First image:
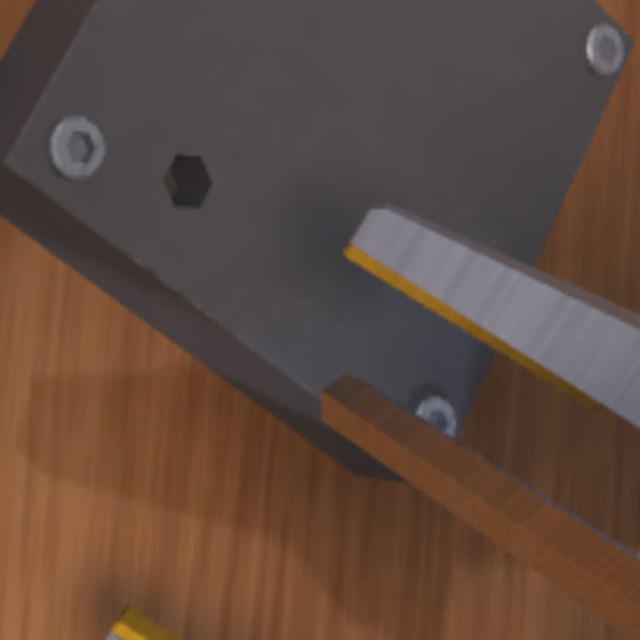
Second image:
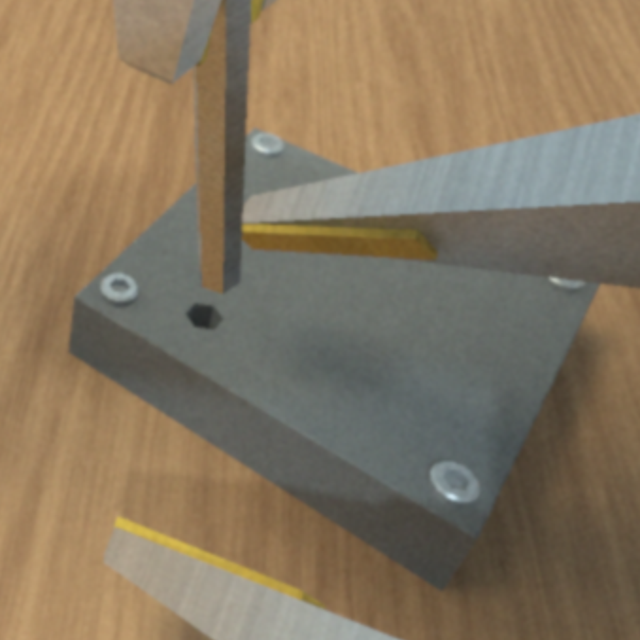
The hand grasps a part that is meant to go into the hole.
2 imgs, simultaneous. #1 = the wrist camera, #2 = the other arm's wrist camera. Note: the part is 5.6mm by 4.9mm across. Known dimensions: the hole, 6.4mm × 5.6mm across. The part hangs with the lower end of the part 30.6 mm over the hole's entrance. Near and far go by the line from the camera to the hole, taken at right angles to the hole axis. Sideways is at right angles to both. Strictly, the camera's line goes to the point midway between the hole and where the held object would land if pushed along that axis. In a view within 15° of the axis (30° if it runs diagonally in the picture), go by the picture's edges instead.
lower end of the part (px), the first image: (343, 400)
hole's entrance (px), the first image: (188, 181)
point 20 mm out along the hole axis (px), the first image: (303, 173)
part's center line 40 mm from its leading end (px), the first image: (603, 575)
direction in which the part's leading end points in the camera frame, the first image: [-0.41, -0.24, 0.88]
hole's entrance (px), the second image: (204, 316)
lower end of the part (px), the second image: (219, 276)
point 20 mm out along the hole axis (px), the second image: (225, 229)
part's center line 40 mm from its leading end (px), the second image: (220, 67)
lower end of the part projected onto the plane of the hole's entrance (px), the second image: (184, 418)
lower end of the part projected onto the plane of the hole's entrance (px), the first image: (159, 383)

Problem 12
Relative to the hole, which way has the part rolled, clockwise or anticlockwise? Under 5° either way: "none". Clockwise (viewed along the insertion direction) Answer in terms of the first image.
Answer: clockwise

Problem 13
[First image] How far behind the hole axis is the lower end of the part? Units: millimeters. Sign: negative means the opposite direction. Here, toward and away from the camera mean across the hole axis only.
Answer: -3.4

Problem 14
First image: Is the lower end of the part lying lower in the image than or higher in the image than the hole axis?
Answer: lower

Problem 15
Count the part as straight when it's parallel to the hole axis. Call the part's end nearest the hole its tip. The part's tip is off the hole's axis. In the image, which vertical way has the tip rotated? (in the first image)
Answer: Up

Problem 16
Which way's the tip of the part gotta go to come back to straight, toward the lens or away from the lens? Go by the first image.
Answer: Toward
